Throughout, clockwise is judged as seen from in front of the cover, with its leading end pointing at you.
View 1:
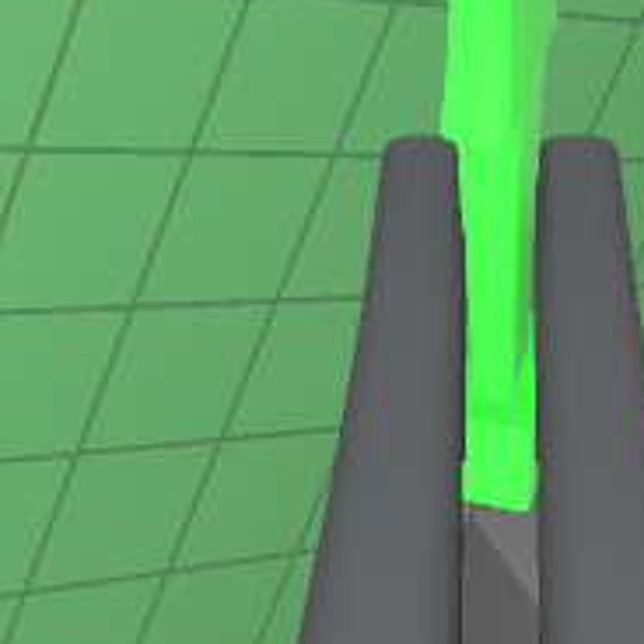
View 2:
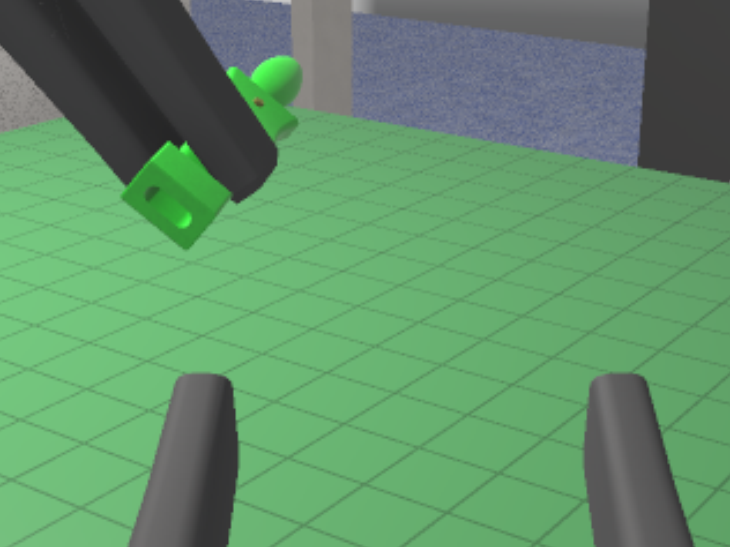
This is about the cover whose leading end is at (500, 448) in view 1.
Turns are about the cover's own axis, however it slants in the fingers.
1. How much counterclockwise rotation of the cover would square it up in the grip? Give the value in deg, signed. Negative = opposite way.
-14
